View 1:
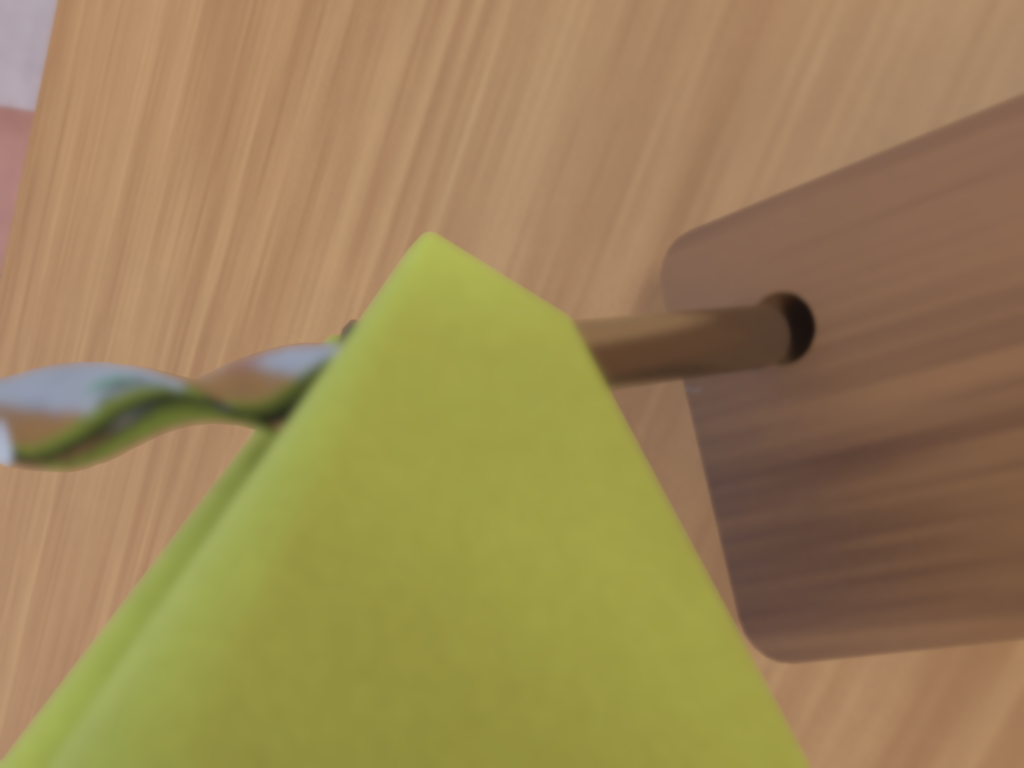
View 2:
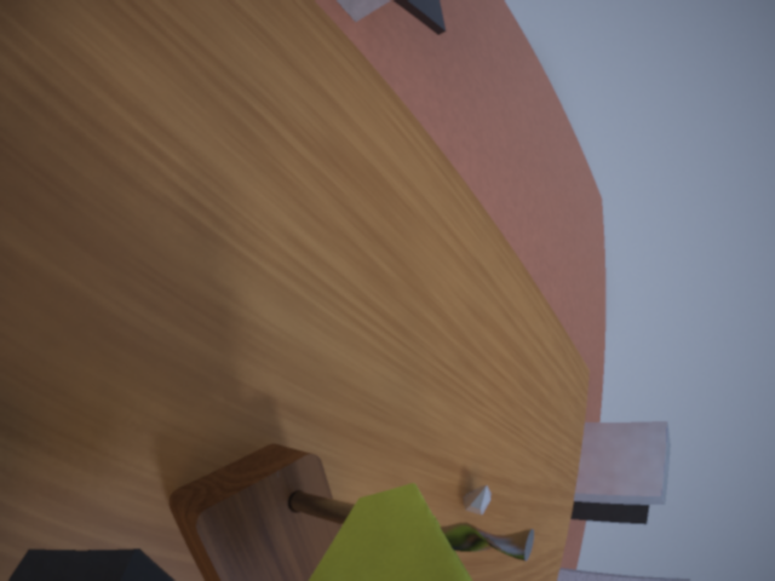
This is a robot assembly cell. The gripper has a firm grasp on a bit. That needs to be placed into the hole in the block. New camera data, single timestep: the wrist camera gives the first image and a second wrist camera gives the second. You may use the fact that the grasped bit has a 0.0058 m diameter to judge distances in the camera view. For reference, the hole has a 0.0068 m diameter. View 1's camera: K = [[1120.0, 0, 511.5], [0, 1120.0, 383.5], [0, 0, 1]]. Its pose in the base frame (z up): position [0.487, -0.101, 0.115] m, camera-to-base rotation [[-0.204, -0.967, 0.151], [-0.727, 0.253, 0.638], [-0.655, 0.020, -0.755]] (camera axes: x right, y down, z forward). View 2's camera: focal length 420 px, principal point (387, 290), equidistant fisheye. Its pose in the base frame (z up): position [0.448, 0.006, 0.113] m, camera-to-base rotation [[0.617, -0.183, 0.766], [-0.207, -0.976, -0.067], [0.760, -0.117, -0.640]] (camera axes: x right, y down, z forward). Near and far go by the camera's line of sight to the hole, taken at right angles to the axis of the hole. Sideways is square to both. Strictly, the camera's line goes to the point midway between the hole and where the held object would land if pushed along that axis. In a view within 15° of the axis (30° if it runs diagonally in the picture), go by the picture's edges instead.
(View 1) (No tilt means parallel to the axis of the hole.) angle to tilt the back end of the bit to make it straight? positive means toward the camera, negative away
+6°
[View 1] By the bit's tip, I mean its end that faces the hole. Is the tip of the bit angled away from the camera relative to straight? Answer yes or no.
no
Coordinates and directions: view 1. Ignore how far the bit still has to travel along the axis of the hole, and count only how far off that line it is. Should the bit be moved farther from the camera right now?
No
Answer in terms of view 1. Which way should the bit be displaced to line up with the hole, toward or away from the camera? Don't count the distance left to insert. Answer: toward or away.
toward
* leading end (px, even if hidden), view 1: (766, 335)
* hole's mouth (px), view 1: (780, 328)
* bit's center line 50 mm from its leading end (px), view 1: (301, 389)
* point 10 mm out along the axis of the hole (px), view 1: (725, 326)
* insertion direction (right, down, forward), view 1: [0.66, -0.02, 0.76]
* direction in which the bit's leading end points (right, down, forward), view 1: [0.74, -0.10, 0.67]
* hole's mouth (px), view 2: (297, 501)
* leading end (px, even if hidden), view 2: (299, 501)
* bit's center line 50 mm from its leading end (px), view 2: (442, 533)
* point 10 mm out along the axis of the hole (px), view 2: (320, 510)
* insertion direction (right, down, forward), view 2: [-0.76, 0.12, 0.64]
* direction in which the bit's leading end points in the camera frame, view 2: [-0.70, 0.24, 0.68]
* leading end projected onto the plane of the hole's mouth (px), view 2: (295, 499)
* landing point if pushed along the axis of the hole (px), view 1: (774, 335)
